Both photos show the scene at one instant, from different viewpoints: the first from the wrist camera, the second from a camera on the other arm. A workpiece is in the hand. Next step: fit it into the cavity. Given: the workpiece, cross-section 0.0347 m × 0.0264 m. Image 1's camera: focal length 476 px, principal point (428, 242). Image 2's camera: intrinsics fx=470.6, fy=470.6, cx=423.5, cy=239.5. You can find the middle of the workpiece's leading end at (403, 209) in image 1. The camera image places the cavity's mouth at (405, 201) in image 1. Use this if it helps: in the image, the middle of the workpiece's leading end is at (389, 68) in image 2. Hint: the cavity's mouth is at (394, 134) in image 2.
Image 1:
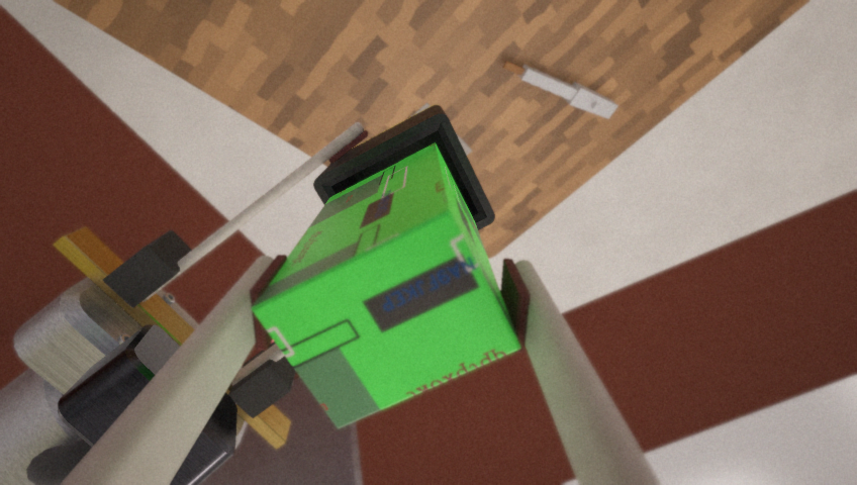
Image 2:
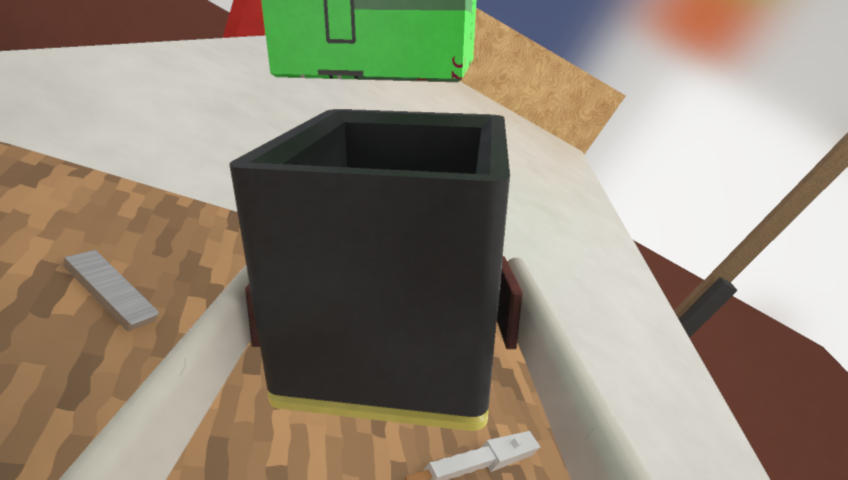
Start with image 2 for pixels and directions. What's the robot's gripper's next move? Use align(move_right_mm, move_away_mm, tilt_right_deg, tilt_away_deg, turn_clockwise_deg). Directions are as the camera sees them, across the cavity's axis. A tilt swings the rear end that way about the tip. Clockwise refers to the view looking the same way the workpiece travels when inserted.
align(0.7, -0.1, 0, 0, 0)

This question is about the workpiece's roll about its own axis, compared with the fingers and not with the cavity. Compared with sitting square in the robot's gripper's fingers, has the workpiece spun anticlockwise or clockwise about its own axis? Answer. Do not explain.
Anticlockwise

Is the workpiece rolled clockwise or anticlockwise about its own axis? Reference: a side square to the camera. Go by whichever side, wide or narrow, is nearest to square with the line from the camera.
Clockwise
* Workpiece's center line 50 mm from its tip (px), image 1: (395, 276)
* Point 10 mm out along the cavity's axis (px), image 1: (404, 209)
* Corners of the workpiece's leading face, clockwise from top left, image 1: (333, 197), (434, 144), (472, 220), (375, 267)
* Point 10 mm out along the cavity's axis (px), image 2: (394, 75)
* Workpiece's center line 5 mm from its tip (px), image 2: (389, 36)
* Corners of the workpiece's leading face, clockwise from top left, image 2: (276, 77), (345, 59), (470, 62), (458, 82)
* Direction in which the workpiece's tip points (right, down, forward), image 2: [-0.01, 0.91, 0.42]
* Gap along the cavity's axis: 11.1 mm
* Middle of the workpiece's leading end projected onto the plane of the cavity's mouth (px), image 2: (391, 134)
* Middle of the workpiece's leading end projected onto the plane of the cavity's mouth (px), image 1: (404, 199)
